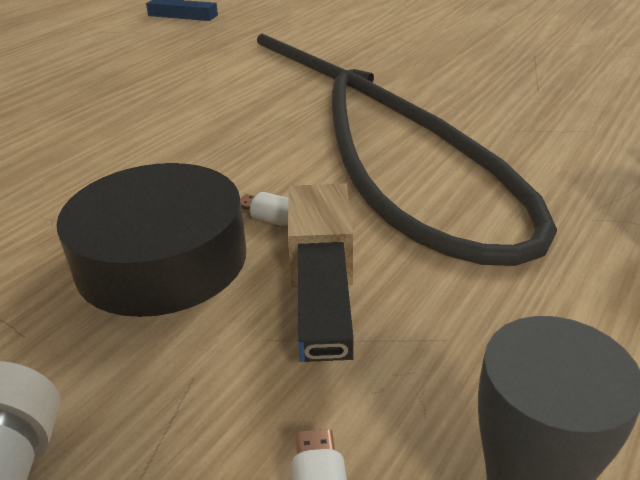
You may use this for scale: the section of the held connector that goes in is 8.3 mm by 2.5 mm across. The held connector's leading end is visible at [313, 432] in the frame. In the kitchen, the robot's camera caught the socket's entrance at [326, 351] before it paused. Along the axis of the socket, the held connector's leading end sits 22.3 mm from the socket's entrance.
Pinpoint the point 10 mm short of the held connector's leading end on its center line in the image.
[318, 473]

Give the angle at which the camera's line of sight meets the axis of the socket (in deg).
47

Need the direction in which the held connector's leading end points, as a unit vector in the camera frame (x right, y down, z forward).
[-0.11, -0.59, 0.80]

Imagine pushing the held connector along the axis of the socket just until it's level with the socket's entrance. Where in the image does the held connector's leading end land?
[311, 358]

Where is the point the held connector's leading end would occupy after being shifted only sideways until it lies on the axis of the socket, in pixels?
[330, 426]

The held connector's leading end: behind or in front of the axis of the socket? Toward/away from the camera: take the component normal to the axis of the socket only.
behind

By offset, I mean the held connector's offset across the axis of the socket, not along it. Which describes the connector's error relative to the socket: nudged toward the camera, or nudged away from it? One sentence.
It's nudged away from the camera.

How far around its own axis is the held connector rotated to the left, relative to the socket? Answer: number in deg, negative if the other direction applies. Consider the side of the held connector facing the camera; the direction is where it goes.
-1

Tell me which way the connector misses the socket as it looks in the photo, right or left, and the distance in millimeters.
Left, 3.7 millimeters
